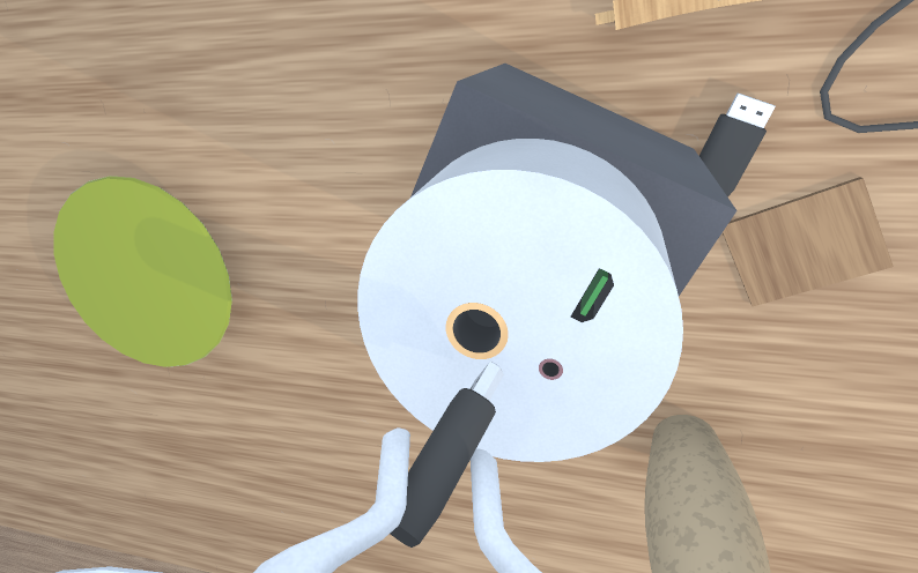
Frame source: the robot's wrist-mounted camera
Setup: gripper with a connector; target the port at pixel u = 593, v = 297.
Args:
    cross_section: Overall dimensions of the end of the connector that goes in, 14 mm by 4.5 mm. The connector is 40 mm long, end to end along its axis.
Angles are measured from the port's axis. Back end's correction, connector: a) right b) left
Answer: a
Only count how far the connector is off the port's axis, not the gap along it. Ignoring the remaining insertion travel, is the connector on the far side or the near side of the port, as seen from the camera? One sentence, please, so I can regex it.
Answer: It is on the far side.
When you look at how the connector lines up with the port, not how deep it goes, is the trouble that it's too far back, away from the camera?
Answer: Yes
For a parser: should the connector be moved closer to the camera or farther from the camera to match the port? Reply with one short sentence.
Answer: It should be moved closer to the camera.
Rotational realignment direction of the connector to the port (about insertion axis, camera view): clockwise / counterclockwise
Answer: counterclockwise
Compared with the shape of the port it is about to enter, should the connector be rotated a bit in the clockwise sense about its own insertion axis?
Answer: No
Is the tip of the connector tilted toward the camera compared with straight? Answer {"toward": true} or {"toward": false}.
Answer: {"toward": true}
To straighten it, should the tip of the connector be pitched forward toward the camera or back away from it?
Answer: The tip should be pitched back away from the camera.
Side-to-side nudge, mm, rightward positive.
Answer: 19.8 mm
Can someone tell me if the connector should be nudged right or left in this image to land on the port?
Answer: It should be nudged right.
